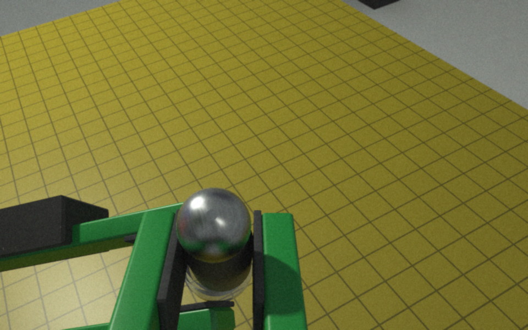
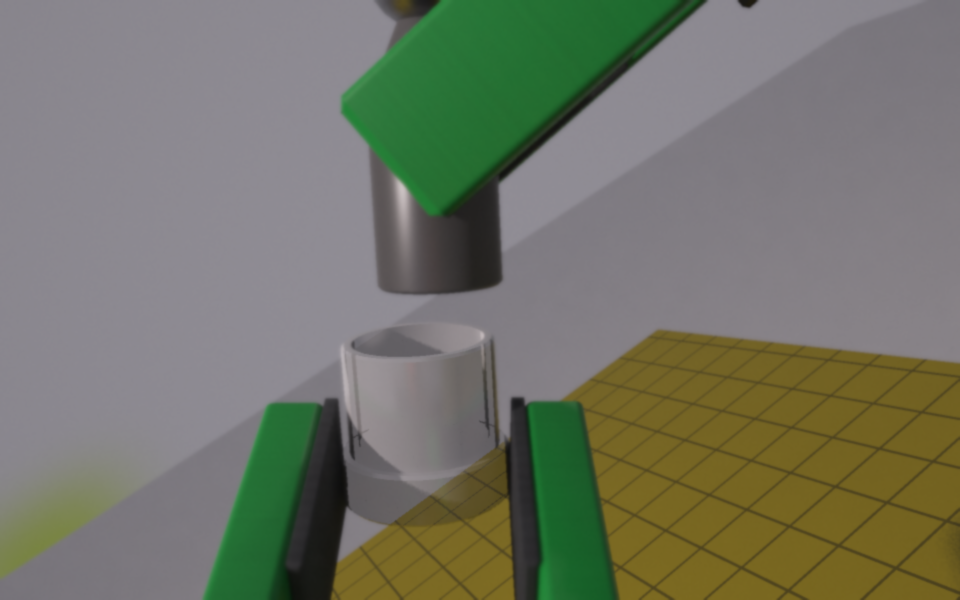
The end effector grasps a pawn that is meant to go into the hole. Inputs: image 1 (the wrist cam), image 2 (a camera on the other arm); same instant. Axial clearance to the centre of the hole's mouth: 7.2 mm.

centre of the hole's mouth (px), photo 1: [212, 255]
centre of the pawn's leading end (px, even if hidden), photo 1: [221, 261]
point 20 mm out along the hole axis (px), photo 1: [205, 241]
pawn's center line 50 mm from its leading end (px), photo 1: [212, 219]
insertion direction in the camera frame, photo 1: [0.00, 0.36, 0.93]
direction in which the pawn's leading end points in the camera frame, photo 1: [-0.04, 0.36, 0.93]
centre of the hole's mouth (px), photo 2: [417, 339]
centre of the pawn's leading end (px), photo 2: [440, 285]
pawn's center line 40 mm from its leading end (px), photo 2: [425, 9]
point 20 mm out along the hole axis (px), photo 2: [408, 204]
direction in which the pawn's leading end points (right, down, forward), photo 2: [0.05, 0.99, 0.16]
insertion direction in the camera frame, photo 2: [0.05, 0.98, 0.20]
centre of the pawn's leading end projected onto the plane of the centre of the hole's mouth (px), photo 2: [443, 332]
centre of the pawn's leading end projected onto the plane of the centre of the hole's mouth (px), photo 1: [223, 265]
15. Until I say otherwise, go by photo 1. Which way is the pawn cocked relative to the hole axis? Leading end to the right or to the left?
left
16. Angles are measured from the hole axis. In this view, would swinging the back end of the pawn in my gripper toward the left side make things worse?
No
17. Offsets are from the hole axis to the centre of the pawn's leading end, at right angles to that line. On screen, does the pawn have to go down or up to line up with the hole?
Up
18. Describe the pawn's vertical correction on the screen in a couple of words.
Move it up
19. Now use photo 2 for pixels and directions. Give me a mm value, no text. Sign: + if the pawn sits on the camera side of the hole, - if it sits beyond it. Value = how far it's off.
-3.2
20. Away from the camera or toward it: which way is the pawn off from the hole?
away
